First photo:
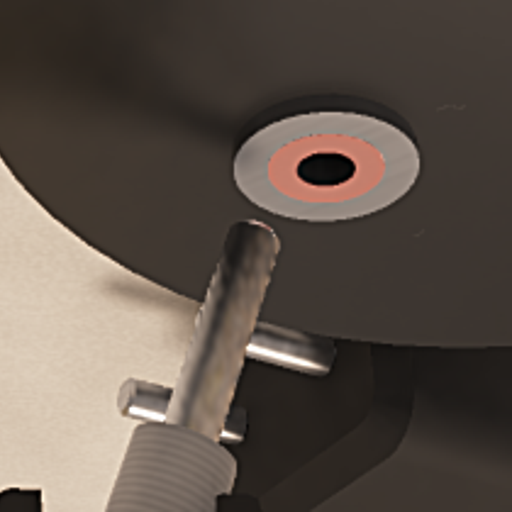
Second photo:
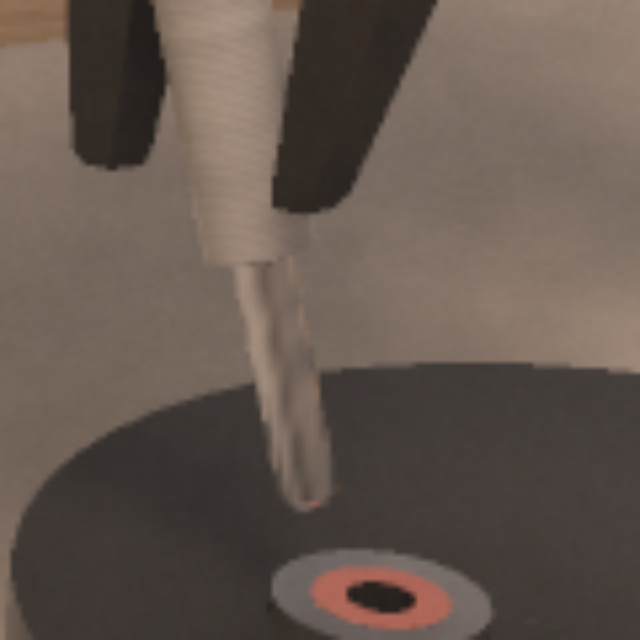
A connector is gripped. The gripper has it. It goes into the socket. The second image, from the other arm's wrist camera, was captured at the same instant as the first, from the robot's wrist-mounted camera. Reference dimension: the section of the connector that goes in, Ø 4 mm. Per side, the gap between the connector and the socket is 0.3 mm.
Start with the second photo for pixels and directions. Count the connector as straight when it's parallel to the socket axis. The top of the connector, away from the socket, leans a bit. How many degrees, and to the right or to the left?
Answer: 17° to the left
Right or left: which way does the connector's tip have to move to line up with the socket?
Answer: right
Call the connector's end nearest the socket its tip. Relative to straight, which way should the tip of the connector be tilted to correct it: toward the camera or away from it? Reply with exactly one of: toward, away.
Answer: away
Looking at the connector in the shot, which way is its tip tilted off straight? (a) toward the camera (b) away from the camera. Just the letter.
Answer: a
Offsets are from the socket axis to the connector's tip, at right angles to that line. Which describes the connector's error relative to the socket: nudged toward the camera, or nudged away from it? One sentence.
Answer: It's nudged away from the camera.
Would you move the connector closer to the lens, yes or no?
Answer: Yes
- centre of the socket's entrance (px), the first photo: (325, 169)
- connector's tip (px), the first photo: (256, 231)
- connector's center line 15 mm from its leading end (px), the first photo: (197, 410)
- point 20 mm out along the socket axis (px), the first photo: (346, 411)
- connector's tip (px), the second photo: (309, 501)
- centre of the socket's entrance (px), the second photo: (381, 597)
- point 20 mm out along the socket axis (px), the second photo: (417, 325)
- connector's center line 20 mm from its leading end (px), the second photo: (254, 220)
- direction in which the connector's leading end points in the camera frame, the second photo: [0.25, 0.94, 0.25]
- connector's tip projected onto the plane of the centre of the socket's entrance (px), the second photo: (300, 576)
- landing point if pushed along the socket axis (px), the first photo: (253, 169)
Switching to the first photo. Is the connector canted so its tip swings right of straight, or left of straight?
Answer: Right
